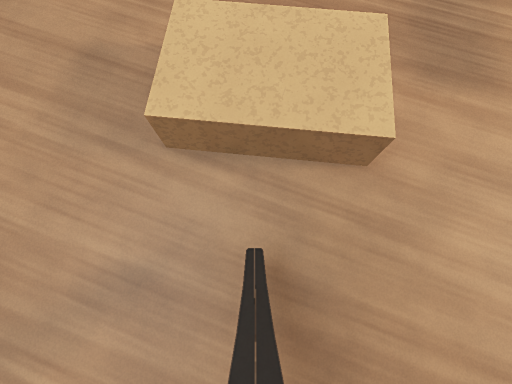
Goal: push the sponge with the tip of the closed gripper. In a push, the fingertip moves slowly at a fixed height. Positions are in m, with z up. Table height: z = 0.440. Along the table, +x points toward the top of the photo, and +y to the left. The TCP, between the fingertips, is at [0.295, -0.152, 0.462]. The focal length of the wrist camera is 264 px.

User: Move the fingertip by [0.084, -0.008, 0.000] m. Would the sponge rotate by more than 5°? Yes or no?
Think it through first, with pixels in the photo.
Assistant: The push goes from [254, 252] to [272, 71].
In the photo, it goes mostly up.
The center of mass is at [272, 83]. Projected to the push's height, it's at [273, 72].
The push's line passes through the center of mass.
Pushing up, through the center of mass, slides it with almost no turn.
Answer: No
